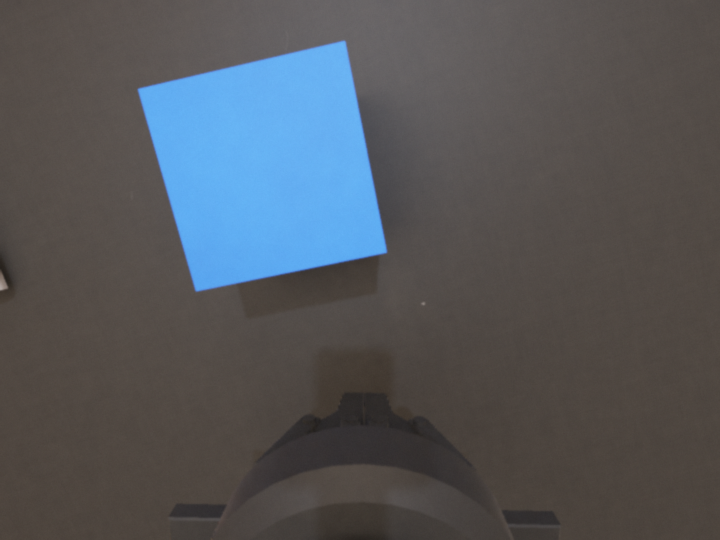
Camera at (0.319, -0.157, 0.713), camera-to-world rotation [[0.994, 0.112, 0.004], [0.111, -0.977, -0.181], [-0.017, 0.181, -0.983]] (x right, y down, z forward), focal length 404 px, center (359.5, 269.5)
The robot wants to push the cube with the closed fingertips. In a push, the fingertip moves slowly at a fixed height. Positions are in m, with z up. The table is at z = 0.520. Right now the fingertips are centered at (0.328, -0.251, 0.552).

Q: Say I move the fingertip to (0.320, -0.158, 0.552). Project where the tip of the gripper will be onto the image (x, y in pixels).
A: (369, 200)

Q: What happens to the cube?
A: It slides, and turns counterclockwise by about 20° (seen from above).

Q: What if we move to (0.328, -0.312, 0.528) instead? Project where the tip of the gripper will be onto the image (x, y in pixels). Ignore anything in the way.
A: (351, 501)
